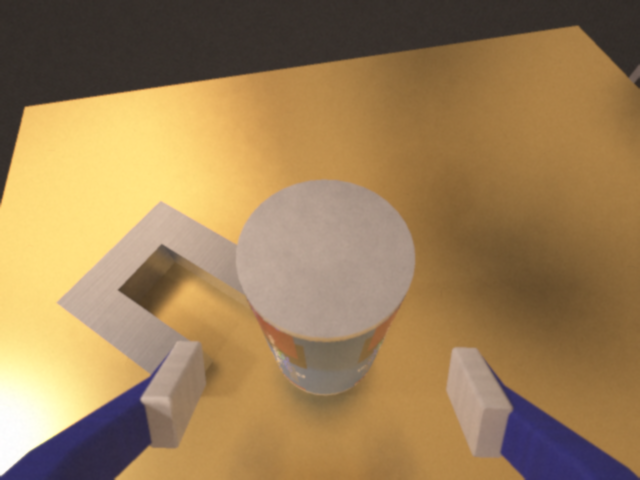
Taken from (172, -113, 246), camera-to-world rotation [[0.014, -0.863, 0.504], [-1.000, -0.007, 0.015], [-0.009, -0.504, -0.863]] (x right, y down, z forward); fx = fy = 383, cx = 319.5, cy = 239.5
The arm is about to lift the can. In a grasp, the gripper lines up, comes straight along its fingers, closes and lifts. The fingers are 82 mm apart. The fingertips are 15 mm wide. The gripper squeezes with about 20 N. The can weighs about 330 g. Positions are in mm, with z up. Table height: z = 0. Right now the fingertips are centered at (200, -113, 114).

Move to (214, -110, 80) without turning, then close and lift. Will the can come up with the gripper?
No.

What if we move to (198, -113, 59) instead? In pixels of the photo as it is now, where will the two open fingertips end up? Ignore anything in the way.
(235, 395) and (415, 400)

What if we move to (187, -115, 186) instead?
(78, 347) and (605, 360)

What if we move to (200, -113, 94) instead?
(218, 375) and (433, 380)

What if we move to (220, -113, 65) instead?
(239, 344) and (412, 348)
